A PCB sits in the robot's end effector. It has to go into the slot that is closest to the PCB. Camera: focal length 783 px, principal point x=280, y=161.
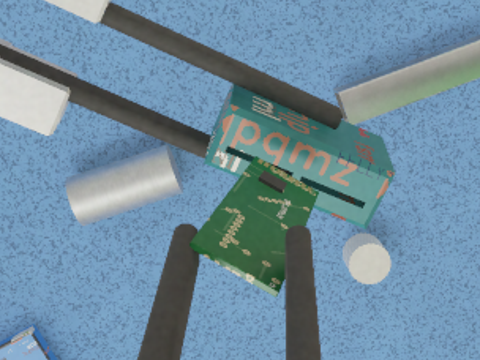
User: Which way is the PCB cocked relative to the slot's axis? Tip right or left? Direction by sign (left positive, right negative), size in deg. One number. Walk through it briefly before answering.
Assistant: Tip at x=286, y=176
50 mm back along its center line: x=250, y=239
If it were straight, that would be at x=288, y=258
The difference has a component of 37.7 px left
At about 4.4 px/mm, that's 37.7 / 4.4 = 8.6 mm
Its rear end leans asin(8.6 / 50) = 10° that way, so its tip points right
So: -10

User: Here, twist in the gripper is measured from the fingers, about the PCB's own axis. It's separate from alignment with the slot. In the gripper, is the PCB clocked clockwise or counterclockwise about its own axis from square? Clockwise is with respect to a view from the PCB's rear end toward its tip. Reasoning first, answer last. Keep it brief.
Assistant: Across its tip, its midline runs from x=254, y=158 to x=318, y=194
Square in the fingers, that would run from x=250, y=173 to x=322, y=178
So it's rolled about 27° clockwise
So: Clockwise

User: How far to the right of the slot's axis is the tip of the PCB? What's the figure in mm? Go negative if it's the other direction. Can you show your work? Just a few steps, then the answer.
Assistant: Tip at x=286, y=176, slot at x=259, y=162
Gap along the axis ≈ 10.1 mm
Pushed straight in, it lands at x=286, y=163
Its miss has a component of 26.6 px right
Scale that way ≈ 3.34 px/mm
Offset = 26.6 / 3.34 = 8.0 mm
So: 8.0

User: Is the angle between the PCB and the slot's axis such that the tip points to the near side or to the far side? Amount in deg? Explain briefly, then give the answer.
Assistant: Tip at x=286, y=176
50 mm back along its center line: x=250, y=239
If it were straight, that would be at x=288, y=258
The difference has a component of 16.8 px to the near side
At about 3.94 px/mm, that's 16.8 / 3.94 = 4.3 mm
Its rear end leans asin(4.3 / 50) = 5° that way, so its tip points to the far side
So: Far side, 5°

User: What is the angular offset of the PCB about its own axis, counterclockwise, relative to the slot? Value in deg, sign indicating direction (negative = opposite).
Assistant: -4

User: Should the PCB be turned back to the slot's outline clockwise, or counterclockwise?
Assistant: counterclockwise

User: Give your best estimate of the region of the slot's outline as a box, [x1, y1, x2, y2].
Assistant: [224, 145, 293, 179]

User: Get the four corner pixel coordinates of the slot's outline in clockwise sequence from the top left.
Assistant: x=227, y=145, x=293, y=172, x=290, y=179, x=224, y=151

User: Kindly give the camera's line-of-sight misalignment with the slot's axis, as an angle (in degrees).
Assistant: 21°

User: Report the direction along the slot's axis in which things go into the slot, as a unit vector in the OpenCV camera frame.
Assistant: [0.00, -0.36, 0.93]

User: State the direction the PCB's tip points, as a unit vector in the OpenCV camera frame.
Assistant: [0.17, -0.27, 0.95]

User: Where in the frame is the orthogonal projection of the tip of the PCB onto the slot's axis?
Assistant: x=258, y=175
